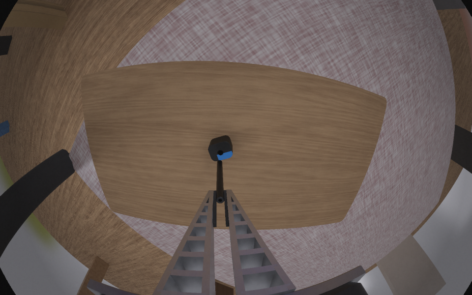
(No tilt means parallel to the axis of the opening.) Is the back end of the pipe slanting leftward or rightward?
It slants rightward.
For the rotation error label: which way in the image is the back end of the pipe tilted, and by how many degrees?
Right, 3.3°
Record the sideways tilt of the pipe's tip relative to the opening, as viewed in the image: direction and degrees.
Left, 3.3°
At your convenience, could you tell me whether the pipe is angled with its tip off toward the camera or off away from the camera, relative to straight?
Away
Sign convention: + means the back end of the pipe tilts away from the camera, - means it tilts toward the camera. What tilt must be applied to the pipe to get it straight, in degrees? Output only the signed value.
+4.2
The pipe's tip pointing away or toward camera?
away
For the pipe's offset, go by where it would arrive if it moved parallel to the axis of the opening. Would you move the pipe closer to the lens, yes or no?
Yes
